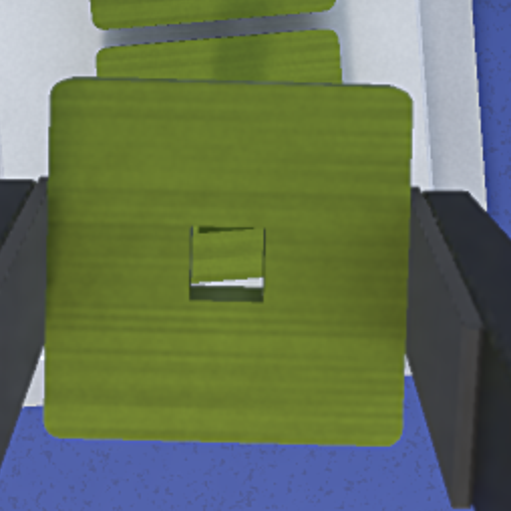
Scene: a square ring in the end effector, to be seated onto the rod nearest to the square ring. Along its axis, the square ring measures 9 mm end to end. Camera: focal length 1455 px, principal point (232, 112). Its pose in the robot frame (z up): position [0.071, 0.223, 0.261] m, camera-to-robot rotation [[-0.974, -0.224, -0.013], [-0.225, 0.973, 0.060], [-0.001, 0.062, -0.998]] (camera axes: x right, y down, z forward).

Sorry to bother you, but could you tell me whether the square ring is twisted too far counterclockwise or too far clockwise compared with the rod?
Clockwise
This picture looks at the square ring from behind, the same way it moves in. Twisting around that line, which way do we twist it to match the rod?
Counterclockwise.
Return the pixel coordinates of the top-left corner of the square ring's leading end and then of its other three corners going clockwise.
(60, 75), (403, 84), (392, 423), (53, 414)
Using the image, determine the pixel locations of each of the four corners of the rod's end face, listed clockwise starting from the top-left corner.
(193, 177), (250, 172), (254, 228), (198, 233)
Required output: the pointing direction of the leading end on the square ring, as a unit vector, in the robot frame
[0.00, 0.00, -1.00]
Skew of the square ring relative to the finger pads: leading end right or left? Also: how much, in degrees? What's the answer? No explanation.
0 degrees
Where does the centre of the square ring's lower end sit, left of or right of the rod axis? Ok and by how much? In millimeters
0 mm
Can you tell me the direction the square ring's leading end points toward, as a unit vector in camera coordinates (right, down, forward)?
[0.00, -0.06, 1.00]
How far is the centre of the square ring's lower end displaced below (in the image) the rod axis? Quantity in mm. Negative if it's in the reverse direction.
4
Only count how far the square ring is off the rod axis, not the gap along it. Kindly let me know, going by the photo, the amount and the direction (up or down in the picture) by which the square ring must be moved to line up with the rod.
Up, 4 mm
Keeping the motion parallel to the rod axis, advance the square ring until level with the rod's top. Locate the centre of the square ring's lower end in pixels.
(228, 237)
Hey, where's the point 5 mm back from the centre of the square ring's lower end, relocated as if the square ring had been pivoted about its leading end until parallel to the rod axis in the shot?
(227, 257)
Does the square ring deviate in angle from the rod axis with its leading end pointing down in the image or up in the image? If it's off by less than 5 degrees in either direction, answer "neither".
neither
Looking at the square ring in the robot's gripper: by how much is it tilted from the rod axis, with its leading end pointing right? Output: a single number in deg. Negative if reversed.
0
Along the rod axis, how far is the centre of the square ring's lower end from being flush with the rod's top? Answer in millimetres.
Can't tell exactly when looking along the axis: about 5 to 23 mm. A side view would help.
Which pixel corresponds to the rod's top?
(224, 203)
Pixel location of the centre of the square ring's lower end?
(227, 250)
